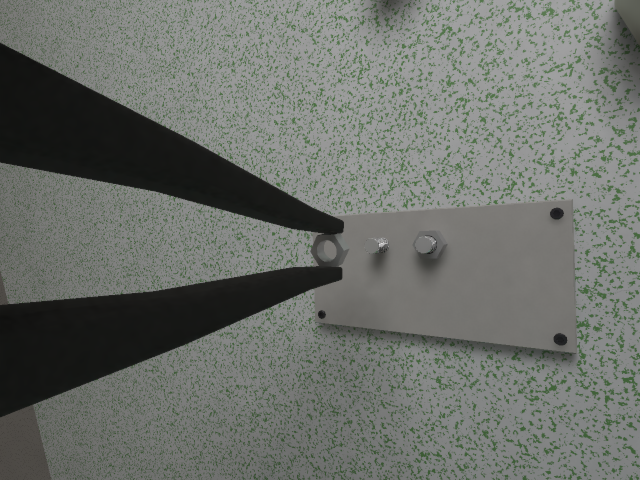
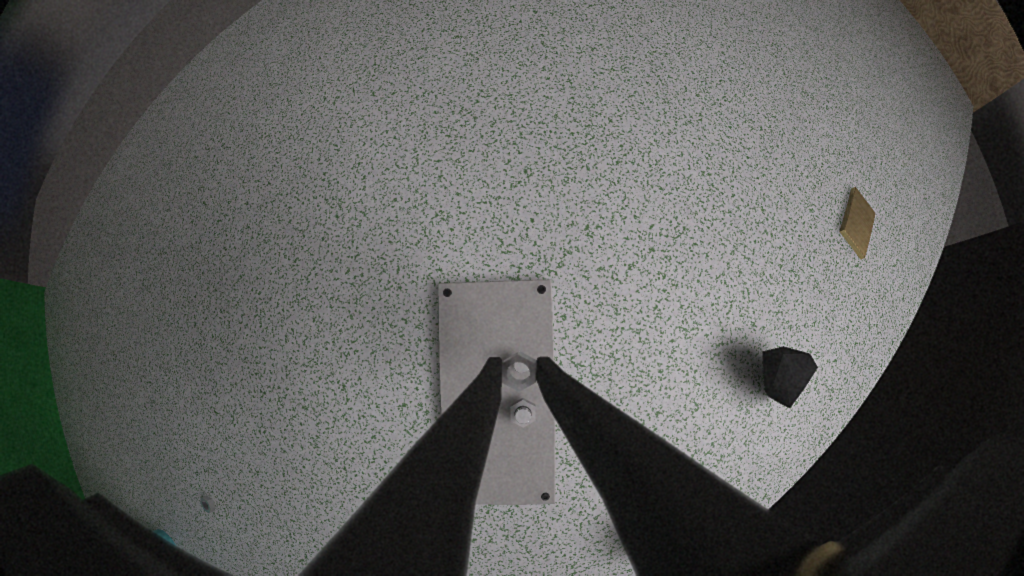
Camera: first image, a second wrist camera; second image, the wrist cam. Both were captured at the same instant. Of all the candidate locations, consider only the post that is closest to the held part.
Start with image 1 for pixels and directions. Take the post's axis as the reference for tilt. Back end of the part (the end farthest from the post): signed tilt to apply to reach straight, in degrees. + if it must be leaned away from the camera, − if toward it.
8°
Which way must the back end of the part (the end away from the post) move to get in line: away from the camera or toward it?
Away from the camera
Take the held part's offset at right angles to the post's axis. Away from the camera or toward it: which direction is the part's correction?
Toward the camera.
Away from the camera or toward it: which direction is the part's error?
Away from the camera.
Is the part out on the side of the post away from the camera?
Yes
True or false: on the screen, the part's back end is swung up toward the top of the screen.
False
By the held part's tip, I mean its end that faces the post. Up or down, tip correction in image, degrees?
Down 6°
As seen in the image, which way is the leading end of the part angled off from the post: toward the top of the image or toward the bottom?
top
